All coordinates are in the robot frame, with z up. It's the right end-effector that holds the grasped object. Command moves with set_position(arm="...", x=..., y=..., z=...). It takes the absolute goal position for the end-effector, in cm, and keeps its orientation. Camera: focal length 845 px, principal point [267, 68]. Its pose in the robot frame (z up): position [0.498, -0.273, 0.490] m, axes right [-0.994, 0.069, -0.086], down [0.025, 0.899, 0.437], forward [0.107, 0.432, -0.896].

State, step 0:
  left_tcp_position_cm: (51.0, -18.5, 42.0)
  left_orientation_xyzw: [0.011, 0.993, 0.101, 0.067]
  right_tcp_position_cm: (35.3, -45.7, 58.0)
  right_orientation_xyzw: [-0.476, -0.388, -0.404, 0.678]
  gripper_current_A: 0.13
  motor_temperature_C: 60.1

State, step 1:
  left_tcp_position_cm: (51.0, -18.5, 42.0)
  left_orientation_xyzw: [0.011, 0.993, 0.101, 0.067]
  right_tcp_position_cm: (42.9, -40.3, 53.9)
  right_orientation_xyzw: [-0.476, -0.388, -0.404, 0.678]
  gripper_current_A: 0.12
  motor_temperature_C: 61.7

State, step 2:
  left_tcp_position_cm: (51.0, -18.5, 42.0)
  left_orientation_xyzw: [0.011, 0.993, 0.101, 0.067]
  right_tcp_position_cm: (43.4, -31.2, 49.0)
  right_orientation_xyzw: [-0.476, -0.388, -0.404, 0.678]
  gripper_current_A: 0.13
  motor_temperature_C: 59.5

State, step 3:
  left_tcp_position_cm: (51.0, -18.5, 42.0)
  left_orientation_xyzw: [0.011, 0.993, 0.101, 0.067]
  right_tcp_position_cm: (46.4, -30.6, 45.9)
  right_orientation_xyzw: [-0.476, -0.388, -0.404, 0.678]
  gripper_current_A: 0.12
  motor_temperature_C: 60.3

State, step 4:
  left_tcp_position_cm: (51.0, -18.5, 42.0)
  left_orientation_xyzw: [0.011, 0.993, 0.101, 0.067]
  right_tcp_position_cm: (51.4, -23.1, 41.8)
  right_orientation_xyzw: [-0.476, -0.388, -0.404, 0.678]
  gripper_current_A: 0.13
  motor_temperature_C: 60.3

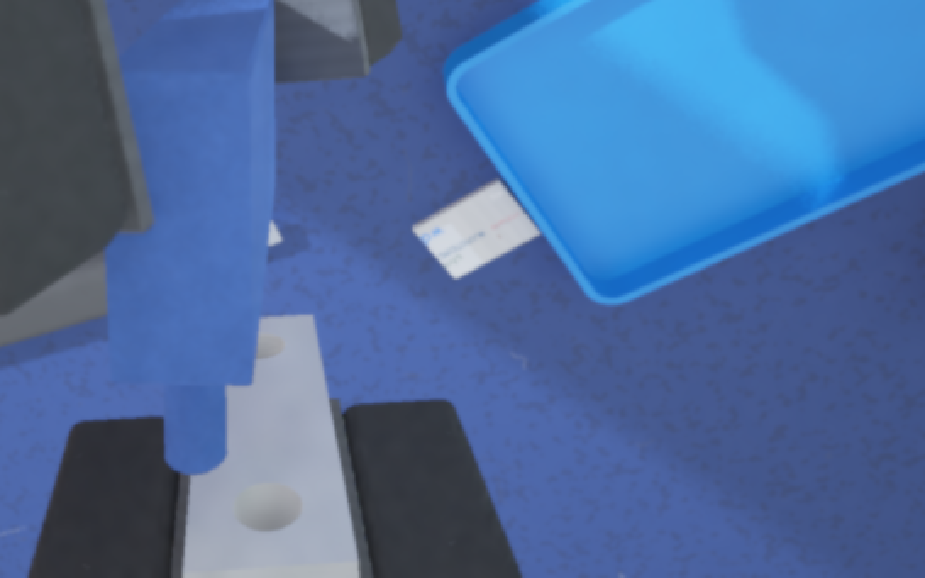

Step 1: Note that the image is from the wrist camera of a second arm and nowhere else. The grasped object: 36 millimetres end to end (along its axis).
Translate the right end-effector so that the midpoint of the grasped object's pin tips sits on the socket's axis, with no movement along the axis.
set_position(arm="right", x=51.0, y=-23.0, z=41.4)
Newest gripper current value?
0.13 A
